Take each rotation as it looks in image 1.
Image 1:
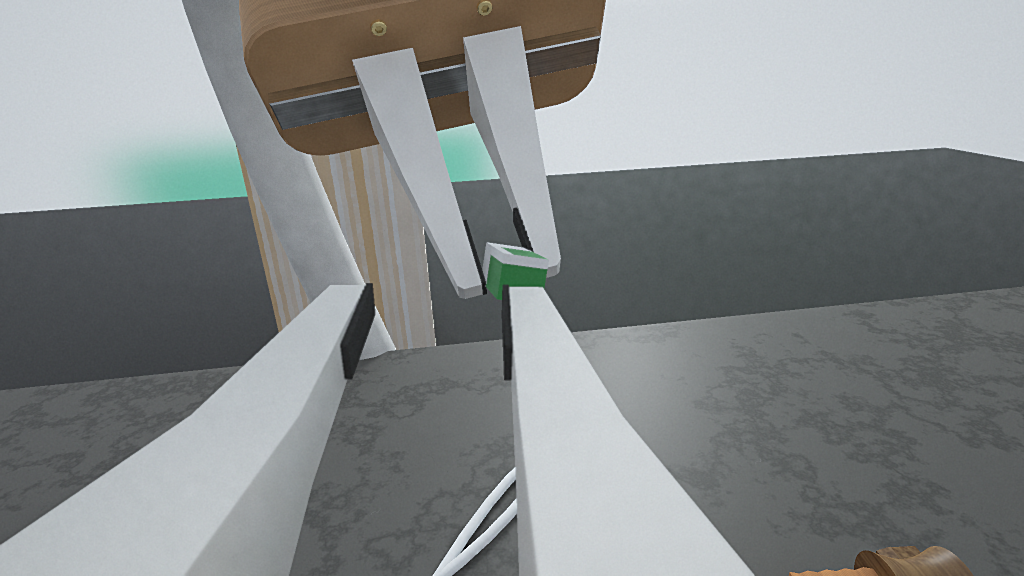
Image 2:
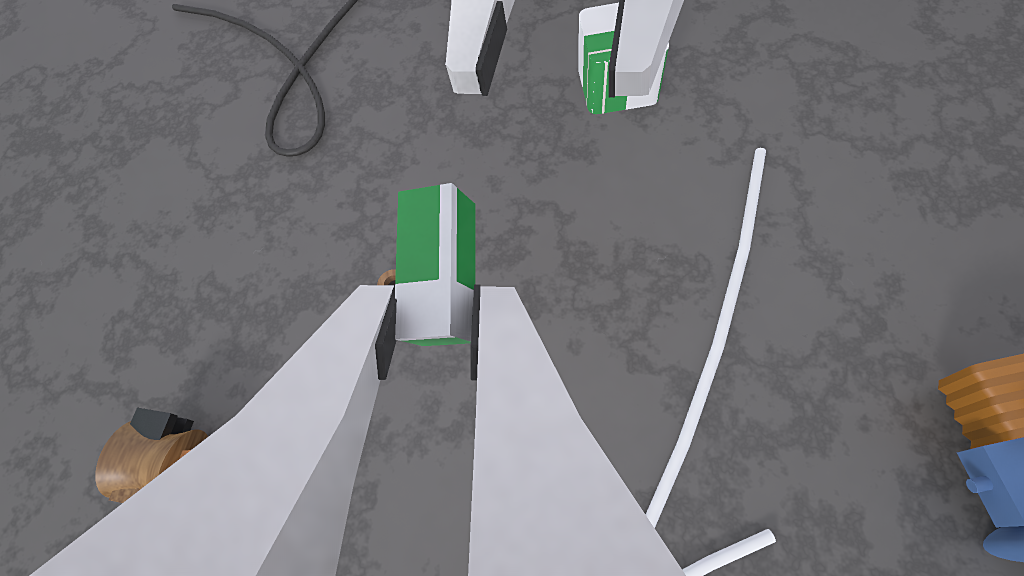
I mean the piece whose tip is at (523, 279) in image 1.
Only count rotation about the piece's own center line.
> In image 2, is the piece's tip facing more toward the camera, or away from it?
away
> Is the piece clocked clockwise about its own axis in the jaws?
yes
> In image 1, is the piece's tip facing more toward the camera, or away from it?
toward
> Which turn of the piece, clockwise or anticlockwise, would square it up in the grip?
anticlockwise
